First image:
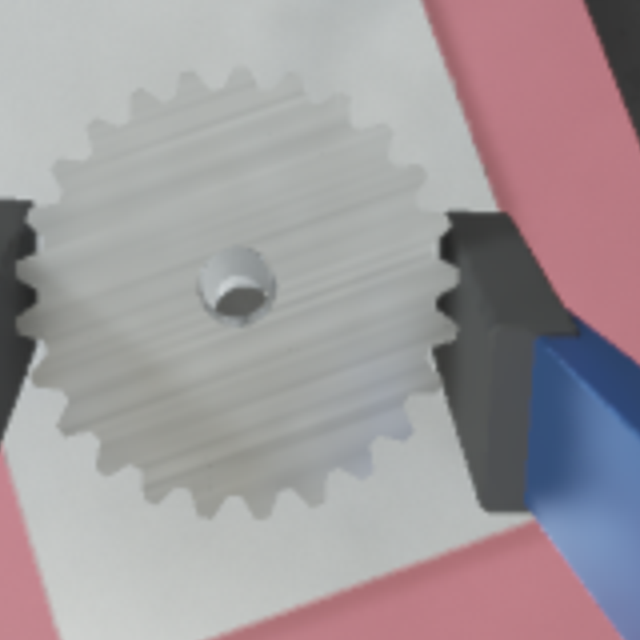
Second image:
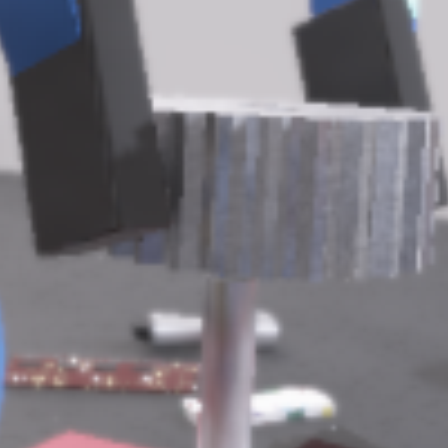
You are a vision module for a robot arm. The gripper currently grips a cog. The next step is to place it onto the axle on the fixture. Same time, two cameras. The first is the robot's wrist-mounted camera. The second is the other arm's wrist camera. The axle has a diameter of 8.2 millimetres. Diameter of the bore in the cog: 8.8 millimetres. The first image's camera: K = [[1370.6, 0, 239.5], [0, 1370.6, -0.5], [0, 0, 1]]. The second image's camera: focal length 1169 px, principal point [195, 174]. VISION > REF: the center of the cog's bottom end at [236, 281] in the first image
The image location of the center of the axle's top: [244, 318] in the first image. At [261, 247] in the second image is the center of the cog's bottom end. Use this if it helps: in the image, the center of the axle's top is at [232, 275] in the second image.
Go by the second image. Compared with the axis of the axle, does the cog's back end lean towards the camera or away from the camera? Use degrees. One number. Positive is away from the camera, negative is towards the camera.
0
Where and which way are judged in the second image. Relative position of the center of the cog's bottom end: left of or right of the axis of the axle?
right
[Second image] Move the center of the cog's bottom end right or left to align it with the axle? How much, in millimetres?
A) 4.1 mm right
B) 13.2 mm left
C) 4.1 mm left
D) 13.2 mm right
C
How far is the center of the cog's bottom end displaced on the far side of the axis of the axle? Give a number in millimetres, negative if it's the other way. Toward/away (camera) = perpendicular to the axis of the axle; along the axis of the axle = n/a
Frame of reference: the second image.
-2.5
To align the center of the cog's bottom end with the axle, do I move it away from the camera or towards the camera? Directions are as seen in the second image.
away
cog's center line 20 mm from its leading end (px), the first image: [237, 286]
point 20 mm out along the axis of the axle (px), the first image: [246, 327]
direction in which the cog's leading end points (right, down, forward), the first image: [-0.01, 0.18, 0.98]
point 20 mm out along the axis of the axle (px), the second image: [238, 142]
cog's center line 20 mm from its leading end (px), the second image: [268, 110]
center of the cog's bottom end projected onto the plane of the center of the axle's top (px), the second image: [259, 280]
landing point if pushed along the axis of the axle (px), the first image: [236, 280]
